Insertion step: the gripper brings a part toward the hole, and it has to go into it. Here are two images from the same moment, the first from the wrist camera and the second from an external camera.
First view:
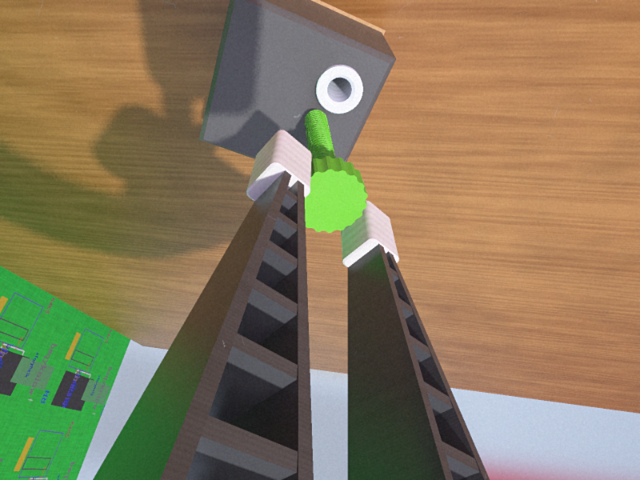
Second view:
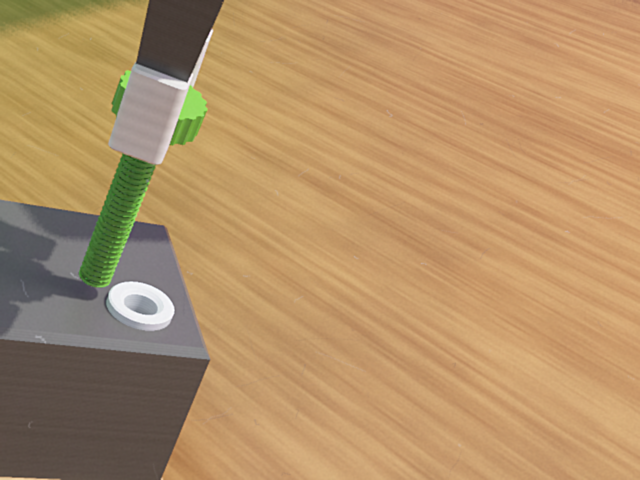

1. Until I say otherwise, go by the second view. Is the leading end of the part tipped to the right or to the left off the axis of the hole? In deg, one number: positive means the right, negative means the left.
-2.2
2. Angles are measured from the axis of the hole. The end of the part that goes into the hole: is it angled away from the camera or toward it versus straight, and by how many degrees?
Away from the camera, 4.1°
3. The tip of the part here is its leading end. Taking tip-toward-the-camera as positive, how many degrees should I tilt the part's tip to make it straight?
4.1 degrees
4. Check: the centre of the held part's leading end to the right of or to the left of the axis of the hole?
Left
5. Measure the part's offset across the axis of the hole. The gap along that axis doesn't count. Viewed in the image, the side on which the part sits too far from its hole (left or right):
Left
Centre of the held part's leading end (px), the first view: (315,120)
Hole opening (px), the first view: (339,91)
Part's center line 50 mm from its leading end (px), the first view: (329,198)
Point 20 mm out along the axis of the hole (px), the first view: (341,112)
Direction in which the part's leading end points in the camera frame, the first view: [-0.08, -0.63, 0.77]
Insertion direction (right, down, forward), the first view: [0.00, -0.62, 0.78]
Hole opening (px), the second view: (142,301)
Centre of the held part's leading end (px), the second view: (94,277)
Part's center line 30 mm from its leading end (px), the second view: (132,176)
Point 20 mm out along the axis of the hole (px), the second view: (166,232)
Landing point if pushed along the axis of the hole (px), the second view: (91,284)
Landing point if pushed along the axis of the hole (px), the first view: (315,117)
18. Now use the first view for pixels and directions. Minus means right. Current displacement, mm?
8.6 mm
